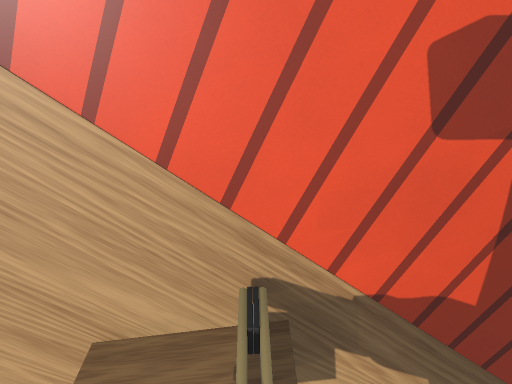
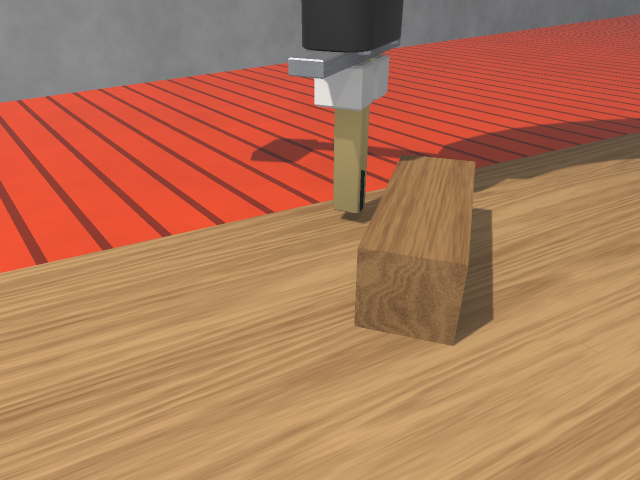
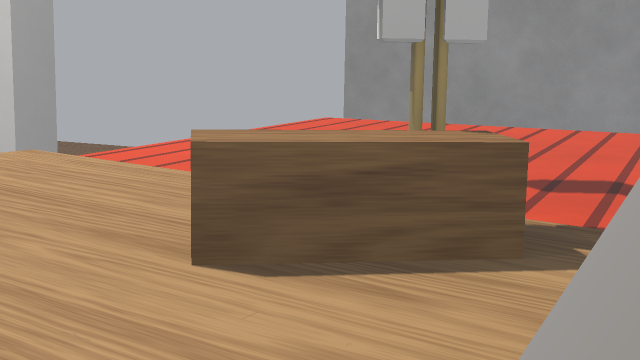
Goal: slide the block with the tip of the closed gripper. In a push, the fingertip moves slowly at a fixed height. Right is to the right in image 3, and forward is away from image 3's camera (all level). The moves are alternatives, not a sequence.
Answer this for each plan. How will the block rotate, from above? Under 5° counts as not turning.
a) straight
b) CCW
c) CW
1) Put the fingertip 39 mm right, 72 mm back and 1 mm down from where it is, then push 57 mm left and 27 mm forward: b
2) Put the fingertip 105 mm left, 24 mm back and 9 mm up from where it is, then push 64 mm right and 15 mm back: a
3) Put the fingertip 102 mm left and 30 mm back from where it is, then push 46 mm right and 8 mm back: a
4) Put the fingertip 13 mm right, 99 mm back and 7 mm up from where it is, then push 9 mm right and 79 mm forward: b
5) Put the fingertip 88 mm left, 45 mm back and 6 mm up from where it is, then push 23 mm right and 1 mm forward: a
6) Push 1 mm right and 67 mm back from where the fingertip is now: c
